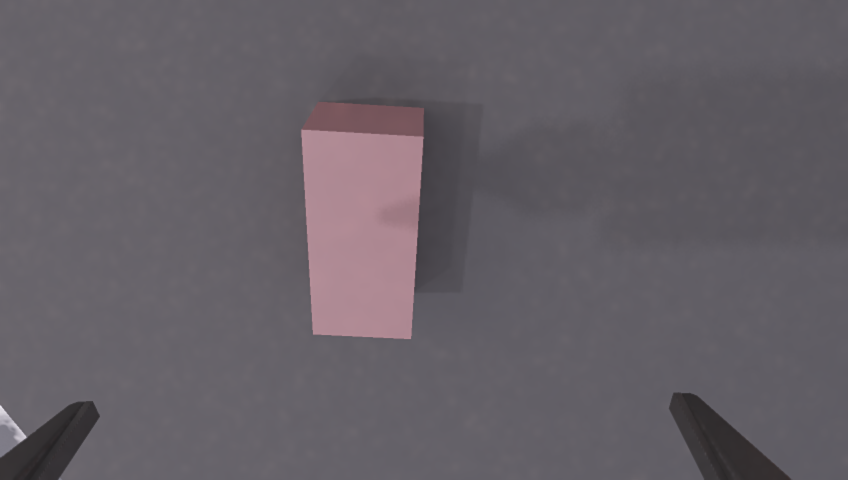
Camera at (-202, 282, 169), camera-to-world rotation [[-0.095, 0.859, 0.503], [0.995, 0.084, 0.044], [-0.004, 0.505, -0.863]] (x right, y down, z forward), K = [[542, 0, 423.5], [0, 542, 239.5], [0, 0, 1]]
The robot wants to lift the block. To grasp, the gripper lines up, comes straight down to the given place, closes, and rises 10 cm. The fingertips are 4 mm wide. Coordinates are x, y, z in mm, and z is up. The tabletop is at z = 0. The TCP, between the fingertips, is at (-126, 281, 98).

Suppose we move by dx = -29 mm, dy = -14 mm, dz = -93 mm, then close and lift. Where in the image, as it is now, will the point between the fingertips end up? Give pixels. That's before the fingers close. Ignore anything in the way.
(363, 98)

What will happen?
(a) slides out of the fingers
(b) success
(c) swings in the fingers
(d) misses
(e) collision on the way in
a

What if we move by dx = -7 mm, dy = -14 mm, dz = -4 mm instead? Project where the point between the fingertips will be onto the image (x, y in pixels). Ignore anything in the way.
(306, 353)

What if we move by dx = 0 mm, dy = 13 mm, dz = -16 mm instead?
(450, 351)

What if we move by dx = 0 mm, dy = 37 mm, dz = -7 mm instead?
(573, 389)

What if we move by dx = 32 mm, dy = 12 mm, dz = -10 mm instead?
(429, 471)

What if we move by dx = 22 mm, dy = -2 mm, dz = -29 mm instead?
(375, 377)

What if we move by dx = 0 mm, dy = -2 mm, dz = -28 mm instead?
(380, 309)
